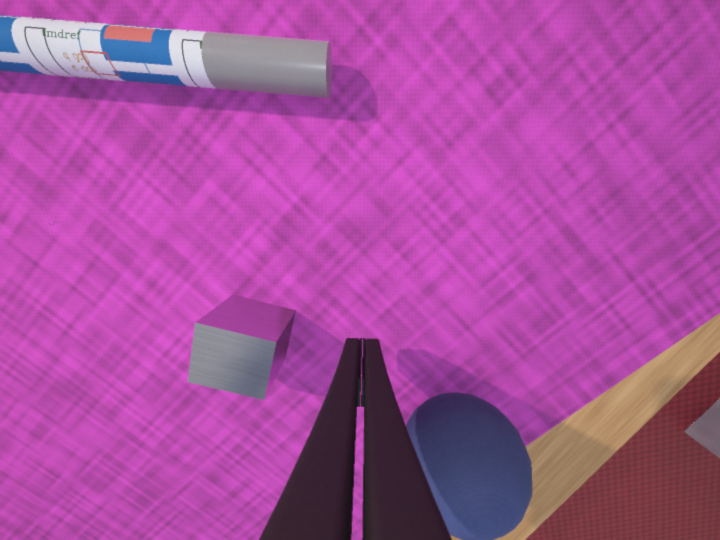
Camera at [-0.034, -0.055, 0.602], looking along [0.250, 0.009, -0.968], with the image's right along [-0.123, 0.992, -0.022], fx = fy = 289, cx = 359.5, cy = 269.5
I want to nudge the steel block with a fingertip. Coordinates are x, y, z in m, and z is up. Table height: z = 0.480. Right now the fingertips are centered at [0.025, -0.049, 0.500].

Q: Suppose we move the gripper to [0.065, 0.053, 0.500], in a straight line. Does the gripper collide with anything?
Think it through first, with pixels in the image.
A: Path of the gripper's tip: [362, 349] to [585, 462]
Height above the table: 0.020 m to 0.020 m
After 0.033 m, a finger hits the ball at [450, 410].
Answer: Yes.
